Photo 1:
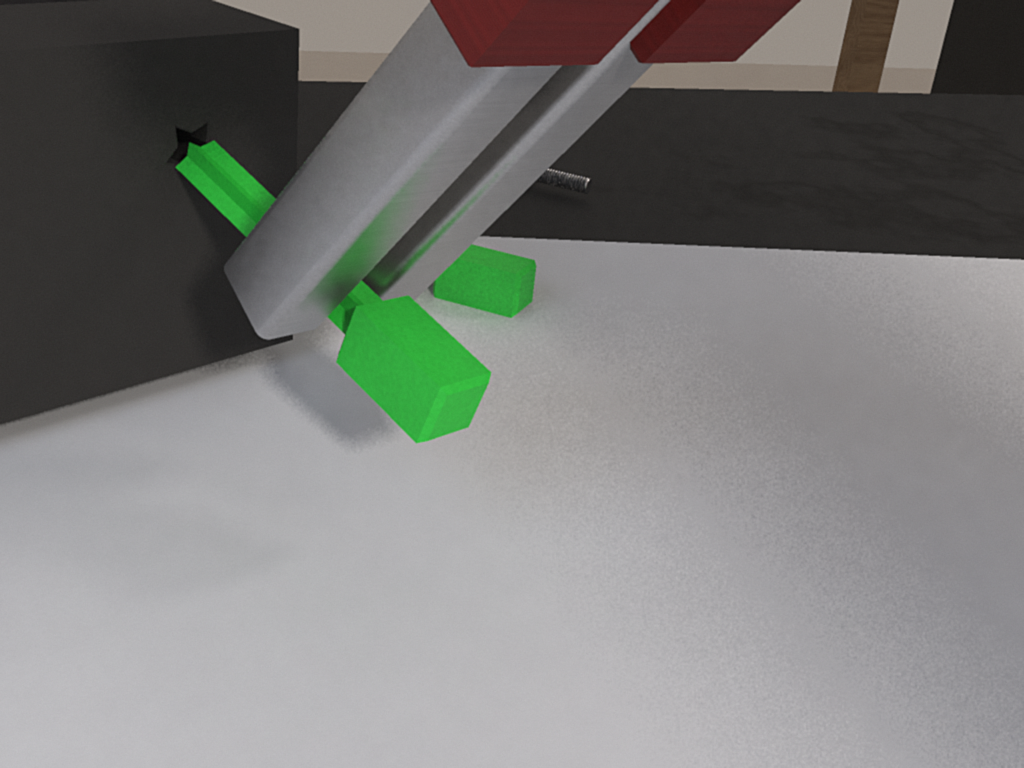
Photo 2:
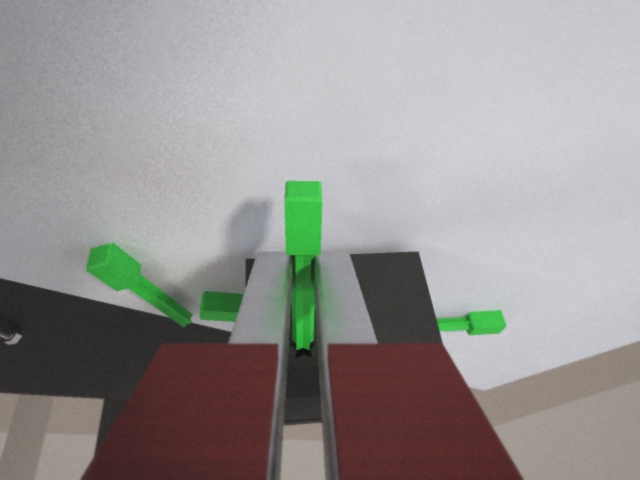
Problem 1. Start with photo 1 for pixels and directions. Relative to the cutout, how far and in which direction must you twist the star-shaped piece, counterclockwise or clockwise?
Twist it 4.5° counterclockwise.
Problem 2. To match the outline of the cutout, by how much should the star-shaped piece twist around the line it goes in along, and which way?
Anticlockwise, 4.5°.
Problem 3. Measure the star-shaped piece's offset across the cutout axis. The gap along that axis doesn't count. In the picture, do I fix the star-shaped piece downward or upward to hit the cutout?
Fix it upward in the picture.
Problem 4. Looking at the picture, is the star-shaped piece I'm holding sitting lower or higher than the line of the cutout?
lower
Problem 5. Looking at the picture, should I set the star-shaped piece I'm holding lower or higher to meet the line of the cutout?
higher
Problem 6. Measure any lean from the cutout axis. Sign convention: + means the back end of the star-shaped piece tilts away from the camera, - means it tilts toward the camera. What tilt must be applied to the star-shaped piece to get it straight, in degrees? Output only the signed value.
-8.9
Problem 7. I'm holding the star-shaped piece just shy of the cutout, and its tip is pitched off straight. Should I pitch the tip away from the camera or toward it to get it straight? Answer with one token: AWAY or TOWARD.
AWAY
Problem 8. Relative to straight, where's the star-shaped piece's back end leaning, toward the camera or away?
It's leaning away from the camera.
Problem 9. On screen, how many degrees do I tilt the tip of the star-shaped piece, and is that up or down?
14.4°, down
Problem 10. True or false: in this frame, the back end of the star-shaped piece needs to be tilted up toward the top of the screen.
True
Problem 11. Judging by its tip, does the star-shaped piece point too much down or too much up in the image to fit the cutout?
up
